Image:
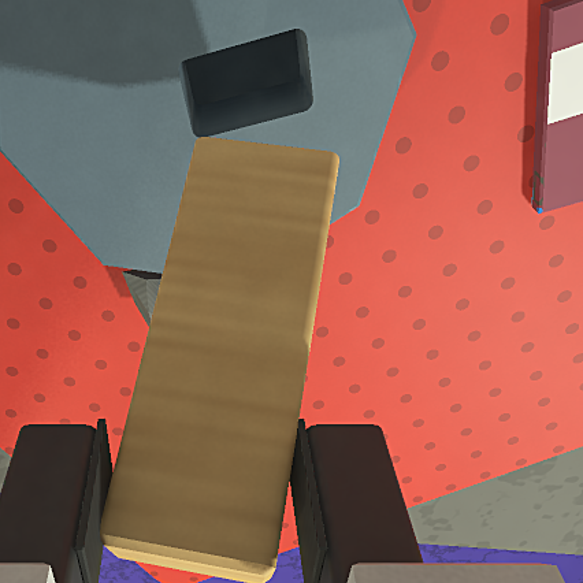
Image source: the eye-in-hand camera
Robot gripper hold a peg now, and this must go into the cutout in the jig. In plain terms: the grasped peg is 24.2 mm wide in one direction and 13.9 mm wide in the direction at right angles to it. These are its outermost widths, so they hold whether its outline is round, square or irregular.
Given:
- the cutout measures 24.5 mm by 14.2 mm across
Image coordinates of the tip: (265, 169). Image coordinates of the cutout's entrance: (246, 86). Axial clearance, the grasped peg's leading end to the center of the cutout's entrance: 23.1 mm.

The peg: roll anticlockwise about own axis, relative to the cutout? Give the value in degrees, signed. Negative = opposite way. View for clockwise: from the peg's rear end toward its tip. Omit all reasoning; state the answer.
-14
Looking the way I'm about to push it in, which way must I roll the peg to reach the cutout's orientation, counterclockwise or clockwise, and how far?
Counterclockwise, 14°.
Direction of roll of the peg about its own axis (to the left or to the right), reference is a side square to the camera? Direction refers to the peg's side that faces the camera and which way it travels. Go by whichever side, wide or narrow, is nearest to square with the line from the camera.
Left
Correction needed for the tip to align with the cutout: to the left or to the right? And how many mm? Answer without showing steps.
0 mm
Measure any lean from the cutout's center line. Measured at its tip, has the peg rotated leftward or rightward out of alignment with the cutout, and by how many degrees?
Rightward, 18°
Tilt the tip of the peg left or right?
Left
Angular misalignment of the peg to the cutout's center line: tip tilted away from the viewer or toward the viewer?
Toward
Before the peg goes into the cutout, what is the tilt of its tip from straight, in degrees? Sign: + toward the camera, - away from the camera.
+24°
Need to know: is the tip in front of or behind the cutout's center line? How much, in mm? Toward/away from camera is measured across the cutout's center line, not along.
Behind, 8 mm
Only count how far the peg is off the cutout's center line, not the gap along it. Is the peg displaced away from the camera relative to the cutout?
Yes
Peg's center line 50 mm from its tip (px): (212, 435)
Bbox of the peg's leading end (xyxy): [203, 136, 333, 200]
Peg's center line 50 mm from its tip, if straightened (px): (298, 330)
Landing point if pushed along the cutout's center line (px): (257, 126)
